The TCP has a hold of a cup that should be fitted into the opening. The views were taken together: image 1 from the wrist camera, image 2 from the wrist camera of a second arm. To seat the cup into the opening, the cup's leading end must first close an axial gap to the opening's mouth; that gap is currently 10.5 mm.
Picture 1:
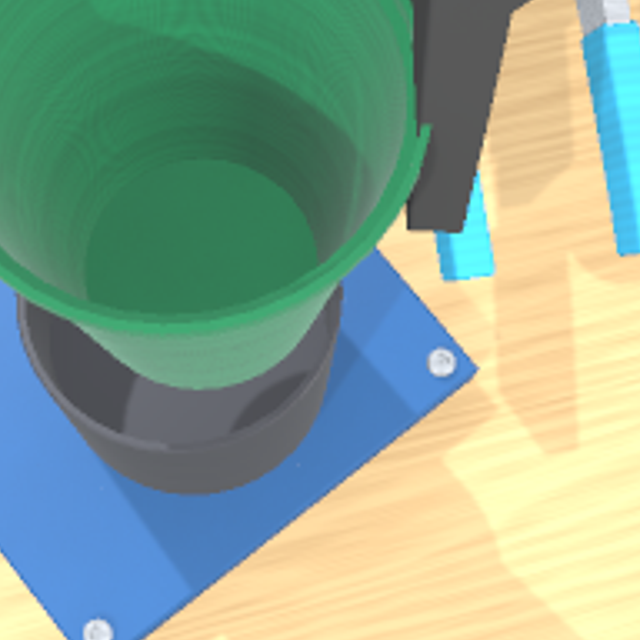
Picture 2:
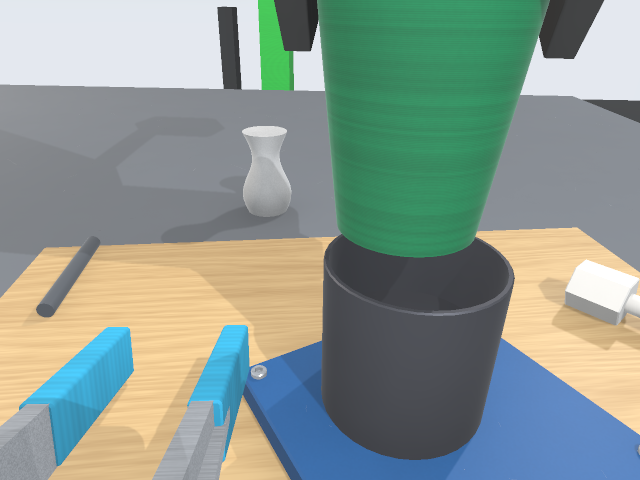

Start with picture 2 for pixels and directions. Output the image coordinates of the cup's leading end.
(404, 224)
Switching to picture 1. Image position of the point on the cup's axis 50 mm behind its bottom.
(181, 140)
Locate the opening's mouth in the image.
(177, 290)
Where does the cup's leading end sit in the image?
(201, 269)
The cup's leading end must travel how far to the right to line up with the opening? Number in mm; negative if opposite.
-4
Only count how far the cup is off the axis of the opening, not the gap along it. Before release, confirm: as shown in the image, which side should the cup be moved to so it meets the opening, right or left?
Left
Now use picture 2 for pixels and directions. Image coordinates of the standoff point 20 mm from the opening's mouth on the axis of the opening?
(424, 192)
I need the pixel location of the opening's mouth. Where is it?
(416, 259)
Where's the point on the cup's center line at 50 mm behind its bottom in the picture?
(426, 20)
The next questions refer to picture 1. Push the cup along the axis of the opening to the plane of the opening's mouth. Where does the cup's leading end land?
(204, 288)
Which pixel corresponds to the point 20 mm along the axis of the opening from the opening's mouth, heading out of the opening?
(168, 251)
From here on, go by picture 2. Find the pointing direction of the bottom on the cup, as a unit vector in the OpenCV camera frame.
[-0.01, 0.89, 0.45]
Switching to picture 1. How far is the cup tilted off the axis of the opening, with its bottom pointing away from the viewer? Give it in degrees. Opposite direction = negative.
0
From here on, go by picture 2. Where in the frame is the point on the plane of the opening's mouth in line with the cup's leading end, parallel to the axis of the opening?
(401, 258)
